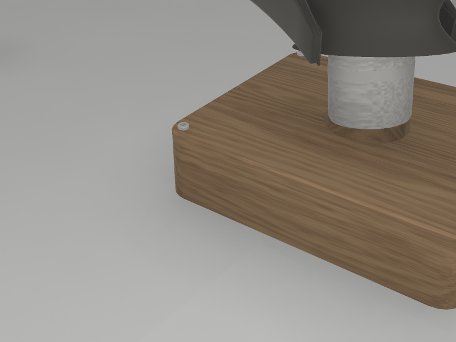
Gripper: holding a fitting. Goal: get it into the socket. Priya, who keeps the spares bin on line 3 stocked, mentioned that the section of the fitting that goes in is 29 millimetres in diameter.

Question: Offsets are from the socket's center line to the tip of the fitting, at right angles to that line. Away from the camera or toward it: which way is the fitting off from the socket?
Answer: toward

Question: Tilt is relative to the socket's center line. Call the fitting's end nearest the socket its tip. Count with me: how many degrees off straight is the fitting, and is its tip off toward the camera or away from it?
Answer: 9 degrees, toward the camera.

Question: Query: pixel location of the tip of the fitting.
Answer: (368, 116)

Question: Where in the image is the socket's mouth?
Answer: (365, 121)

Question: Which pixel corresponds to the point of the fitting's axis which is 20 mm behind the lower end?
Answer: (370, 61)

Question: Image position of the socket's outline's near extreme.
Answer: (362, 141)

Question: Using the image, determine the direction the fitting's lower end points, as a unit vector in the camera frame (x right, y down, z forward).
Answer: [0.08, 0.92, 0.39]

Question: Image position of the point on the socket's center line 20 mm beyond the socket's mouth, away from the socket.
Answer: (374, 71)

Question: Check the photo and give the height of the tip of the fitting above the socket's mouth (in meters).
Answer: 0.005

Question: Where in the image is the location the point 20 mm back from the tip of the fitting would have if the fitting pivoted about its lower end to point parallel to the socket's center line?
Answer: (377, 64)

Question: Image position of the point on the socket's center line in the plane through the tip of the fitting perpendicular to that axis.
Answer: (368, 109)

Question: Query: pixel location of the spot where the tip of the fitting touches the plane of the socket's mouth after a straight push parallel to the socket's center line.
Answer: (366, 129)
